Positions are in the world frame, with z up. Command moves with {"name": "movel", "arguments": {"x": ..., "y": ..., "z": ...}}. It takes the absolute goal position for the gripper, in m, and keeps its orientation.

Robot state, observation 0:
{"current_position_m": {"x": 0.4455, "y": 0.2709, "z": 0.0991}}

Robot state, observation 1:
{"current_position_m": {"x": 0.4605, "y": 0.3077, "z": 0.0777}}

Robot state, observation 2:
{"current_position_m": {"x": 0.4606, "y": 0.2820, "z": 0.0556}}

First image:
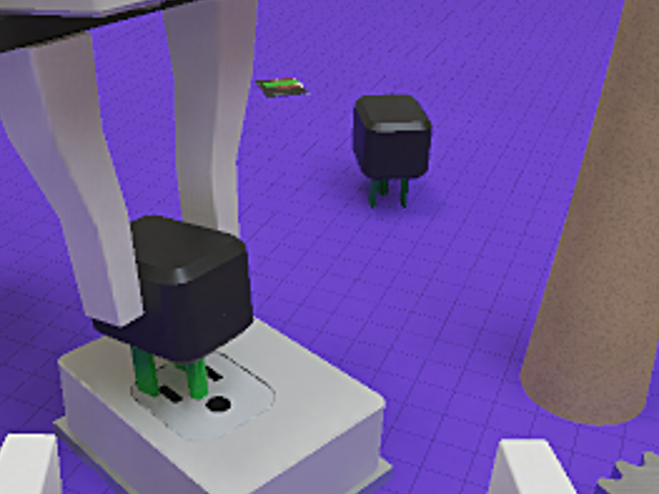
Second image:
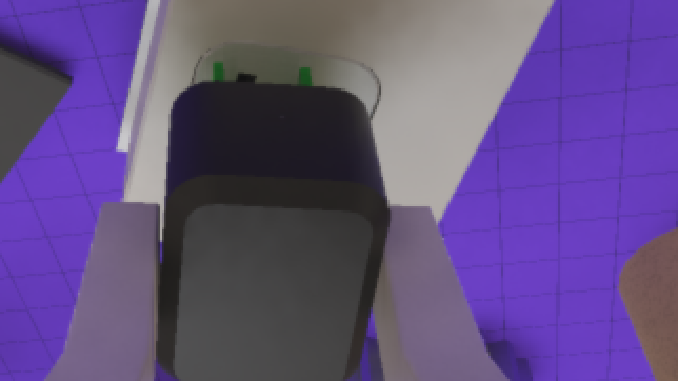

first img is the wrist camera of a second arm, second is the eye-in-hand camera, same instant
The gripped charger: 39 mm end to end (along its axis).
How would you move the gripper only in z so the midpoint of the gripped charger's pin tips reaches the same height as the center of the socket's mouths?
{"name": "movel", "arguments": {"x": 0.4606, "y": 0.2820, "z": 0.0542}}
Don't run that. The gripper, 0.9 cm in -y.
{"name": "movel", "arguments": {"x": 0.4606, "y": 0.2730, "z": 0.0556}}
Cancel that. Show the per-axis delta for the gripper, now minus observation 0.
{"x": 0.0151, "y": 0.0111, "z": -0.0435}
